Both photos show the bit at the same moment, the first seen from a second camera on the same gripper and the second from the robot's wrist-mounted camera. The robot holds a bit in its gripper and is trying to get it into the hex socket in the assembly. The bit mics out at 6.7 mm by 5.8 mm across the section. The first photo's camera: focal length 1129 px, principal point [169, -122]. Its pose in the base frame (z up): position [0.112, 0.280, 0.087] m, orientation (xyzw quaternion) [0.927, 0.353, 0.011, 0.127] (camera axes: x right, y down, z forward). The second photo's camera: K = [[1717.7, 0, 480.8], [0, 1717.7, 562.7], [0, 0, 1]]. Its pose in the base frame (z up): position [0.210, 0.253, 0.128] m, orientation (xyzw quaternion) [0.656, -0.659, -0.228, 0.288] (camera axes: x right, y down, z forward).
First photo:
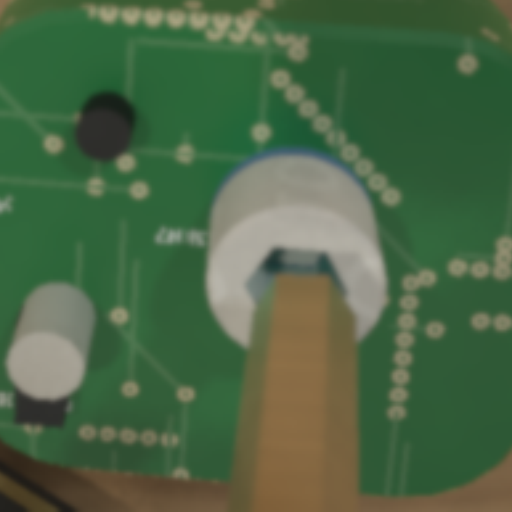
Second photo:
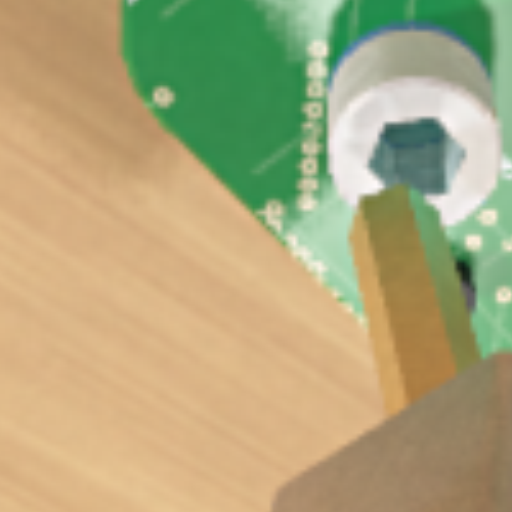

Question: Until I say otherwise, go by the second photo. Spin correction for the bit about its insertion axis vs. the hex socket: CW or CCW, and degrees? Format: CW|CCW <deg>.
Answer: CW 6
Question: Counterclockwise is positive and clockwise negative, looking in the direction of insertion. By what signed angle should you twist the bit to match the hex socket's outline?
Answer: -6°
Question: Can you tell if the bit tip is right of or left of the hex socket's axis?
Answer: left
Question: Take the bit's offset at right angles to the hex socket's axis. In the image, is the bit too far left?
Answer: Yes
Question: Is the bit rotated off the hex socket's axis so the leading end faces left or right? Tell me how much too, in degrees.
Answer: 5° left
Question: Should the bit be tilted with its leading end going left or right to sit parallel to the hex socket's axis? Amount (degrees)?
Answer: 5° right
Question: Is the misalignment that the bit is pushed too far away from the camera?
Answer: Yes
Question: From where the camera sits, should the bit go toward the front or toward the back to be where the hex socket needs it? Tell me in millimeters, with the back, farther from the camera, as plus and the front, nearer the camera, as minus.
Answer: -1 mm
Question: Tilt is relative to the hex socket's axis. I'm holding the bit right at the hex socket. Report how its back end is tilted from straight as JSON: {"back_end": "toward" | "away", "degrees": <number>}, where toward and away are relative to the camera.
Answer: {"back_end": "away", "degrees": 2}
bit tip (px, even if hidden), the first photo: [304, 309]
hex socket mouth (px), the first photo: [296, 288]
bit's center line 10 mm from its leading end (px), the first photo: [297, 424]
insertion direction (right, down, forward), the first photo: [0.07, -0.24, 0.97]
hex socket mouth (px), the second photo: [416, 160]
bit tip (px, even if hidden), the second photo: [392, 220]
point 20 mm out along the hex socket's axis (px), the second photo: [433, 319]
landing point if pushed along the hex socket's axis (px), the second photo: [389, 177]
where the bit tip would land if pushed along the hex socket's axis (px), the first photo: [300, 258]
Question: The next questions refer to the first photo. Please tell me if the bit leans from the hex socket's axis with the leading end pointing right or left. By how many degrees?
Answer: 5° right
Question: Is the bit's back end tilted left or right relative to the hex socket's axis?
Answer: left
